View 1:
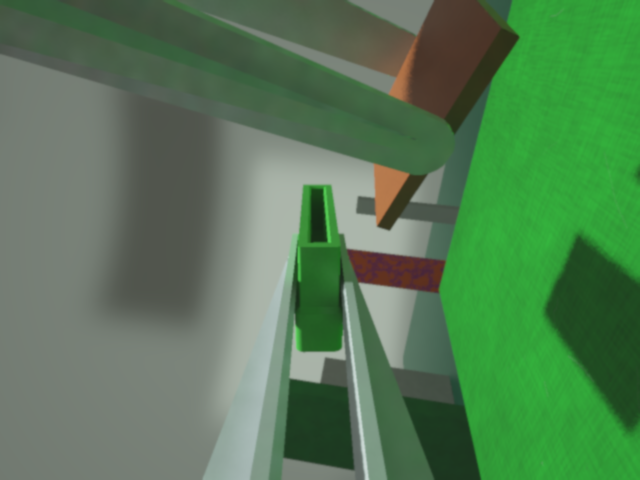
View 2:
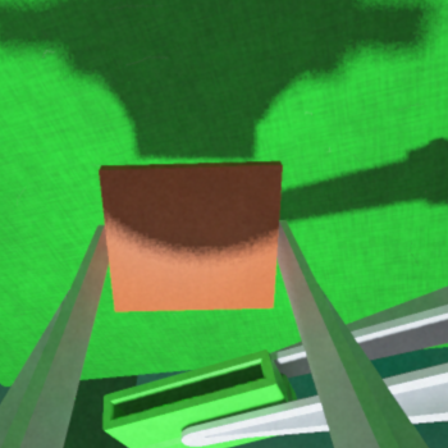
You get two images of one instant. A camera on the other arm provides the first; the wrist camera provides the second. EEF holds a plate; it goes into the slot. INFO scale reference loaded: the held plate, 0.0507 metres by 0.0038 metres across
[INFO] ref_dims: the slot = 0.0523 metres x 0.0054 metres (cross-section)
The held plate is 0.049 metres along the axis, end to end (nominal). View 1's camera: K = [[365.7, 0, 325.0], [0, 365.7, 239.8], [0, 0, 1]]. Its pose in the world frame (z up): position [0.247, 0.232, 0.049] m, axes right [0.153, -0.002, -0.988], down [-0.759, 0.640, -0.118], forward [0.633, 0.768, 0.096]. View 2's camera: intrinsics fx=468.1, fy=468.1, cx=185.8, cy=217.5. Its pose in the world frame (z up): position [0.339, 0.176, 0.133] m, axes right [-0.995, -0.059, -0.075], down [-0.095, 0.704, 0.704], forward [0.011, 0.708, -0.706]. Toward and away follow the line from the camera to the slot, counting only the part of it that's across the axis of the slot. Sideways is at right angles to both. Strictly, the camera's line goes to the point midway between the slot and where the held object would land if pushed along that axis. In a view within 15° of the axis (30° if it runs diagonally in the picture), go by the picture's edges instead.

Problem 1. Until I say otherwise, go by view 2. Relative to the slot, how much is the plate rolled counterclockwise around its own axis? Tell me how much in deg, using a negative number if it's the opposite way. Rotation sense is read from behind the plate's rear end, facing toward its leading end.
-2.2

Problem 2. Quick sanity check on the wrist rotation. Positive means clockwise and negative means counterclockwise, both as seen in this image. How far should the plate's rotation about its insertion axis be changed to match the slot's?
-2.2°

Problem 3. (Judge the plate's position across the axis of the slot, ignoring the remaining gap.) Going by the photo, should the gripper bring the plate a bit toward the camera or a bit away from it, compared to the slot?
A bit toward the camera, 11.0 mm.

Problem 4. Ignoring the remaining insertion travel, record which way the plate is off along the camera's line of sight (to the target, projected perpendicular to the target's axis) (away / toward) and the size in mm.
Away, 11.0 mm

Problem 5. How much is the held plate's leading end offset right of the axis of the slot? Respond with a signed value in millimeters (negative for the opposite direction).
18.9

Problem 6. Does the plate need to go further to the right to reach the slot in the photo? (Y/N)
N

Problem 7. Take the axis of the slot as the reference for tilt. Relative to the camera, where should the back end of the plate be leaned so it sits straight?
Toward the camera
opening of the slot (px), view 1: (318, 209)
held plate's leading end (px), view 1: (379, 172)
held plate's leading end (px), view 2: (193, 306)
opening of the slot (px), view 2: (184, 390)
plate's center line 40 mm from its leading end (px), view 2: (191, 193)
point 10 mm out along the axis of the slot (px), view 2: (172, 377)
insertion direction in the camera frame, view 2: [0.36, 0.64, 0.68]
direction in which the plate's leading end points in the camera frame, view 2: [0.03, 0.89, 0.45]
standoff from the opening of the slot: 16.3 mm
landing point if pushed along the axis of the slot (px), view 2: (210, 330)
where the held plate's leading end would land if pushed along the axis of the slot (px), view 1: (375, 221)

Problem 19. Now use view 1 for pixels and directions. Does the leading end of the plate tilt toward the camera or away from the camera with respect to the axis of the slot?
away

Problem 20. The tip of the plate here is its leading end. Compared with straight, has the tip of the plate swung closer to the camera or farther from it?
farther

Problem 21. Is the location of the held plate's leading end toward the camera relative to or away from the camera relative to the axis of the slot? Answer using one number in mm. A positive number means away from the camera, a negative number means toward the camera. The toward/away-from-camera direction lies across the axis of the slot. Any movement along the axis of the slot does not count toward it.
-9.9

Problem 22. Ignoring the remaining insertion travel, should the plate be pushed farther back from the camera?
Yes.

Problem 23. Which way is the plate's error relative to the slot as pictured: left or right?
Right

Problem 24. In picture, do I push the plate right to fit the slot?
No
